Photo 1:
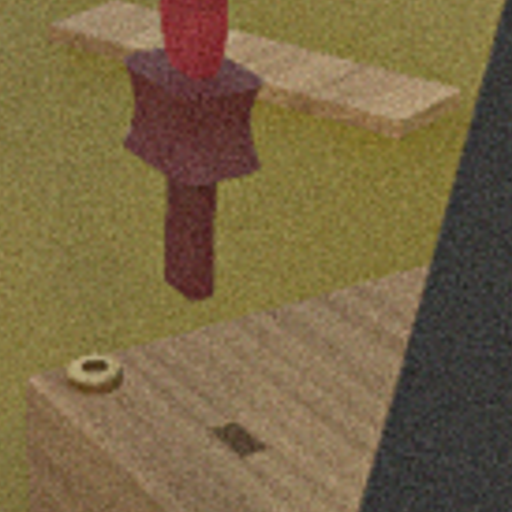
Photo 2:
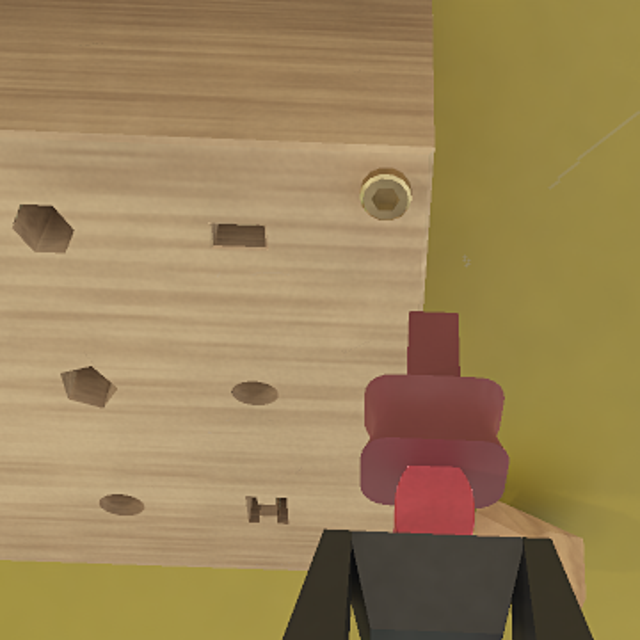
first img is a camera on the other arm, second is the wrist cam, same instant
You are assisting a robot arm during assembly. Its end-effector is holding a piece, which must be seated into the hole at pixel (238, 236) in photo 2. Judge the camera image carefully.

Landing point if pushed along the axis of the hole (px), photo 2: [432, 299]

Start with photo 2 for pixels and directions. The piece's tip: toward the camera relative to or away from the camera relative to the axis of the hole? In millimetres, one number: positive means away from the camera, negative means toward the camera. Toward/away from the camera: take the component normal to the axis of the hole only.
6.2

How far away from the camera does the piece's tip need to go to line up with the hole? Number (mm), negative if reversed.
-6.2
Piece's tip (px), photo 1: [189, 289]
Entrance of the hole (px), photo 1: [238, 437]
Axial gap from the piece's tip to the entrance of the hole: 4.4 mm
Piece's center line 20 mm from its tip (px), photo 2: [433, 428]
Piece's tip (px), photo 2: [432, 320]
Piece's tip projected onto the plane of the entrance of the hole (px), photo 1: [188, 323]
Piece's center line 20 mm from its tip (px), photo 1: [191, 131]
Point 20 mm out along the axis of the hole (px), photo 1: [242, 264]

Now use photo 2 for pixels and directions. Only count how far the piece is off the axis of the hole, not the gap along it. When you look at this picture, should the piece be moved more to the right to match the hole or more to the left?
left

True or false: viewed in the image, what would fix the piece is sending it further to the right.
False
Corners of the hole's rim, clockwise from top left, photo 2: [210, 224], [264, 226], [265, 248], [213, 246]

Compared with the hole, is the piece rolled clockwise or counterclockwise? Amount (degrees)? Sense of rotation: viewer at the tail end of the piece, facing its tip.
0°
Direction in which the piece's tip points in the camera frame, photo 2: [0.03, -0.77, 0.63]
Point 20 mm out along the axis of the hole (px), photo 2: [216, 338]
